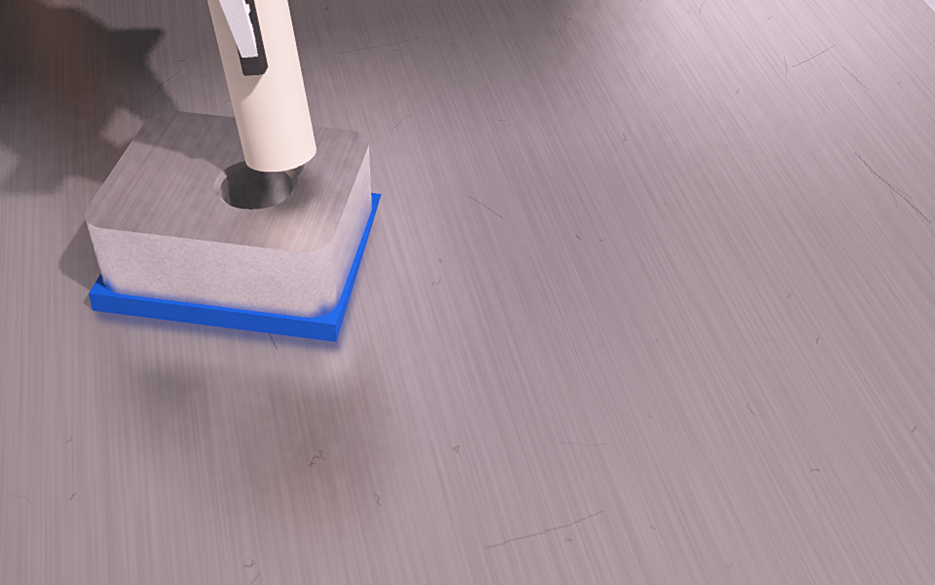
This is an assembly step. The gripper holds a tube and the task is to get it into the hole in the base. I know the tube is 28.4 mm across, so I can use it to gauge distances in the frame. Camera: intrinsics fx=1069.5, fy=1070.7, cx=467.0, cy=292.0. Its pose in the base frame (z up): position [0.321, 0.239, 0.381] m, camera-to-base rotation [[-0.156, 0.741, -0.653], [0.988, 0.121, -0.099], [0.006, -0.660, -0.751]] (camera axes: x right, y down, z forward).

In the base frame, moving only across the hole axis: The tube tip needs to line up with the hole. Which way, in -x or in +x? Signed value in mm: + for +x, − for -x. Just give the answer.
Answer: 7.7
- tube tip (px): [281, 157]
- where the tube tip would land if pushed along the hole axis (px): [283, 174]

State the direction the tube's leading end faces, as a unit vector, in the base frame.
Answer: [0.24, 0.14, -0.96]
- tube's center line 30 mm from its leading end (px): [266, 87]

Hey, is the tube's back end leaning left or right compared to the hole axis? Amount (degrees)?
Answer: left, 4.7 degrees

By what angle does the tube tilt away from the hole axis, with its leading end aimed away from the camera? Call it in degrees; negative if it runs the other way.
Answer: -10.3

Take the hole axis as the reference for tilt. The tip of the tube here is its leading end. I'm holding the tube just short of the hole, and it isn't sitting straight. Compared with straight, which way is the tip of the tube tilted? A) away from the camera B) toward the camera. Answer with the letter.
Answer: B
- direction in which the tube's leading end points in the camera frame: [0.10, 0.83, 0.55]

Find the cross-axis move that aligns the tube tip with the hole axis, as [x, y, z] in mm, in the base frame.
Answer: [7.7, -9.2, 0.8]
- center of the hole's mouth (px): [255, 183]

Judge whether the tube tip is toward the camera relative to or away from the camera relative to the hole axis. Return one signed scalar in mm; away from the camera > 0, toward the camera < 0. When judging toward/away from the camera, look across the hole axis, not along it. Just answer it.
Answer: 3.9

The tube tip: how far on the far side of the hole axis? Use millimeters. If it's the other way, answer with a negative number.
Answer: 3.9
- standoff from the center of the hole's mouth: 8.7 mm
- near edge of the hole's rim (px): [258, 205]
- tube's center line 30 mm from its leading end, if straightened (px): [273, 92]
